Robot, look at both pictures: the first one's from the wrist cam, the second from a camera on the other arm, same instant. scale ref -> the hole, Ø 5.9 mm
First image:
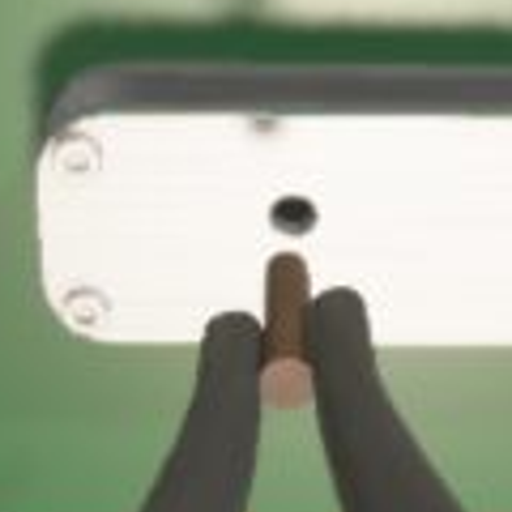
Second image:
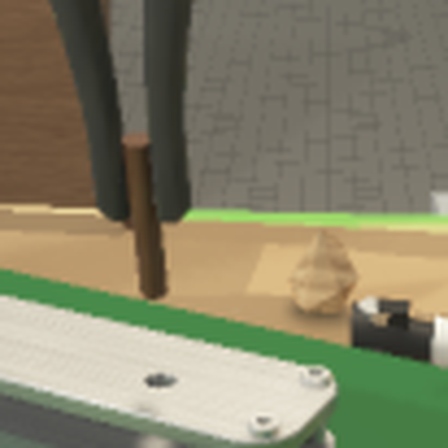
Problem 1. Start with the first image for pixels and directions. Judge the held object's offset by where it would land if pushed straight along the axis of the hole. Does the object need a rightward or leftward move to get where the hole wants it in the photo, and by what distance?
Rightward, 1.0 mm
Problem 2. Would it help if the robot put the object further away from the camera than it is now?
Yes
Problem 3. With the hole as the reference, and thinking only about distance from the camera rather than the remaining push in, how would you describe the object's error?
Closer to the camera than the target
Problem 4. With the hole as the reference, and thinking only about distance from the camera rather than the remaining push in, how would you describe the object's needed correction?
Further from the camera
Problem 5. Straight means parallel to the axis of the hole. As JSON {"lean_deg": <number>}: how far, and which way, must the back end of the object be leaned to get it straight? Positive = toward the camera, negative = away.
{"lean_deg": -11}
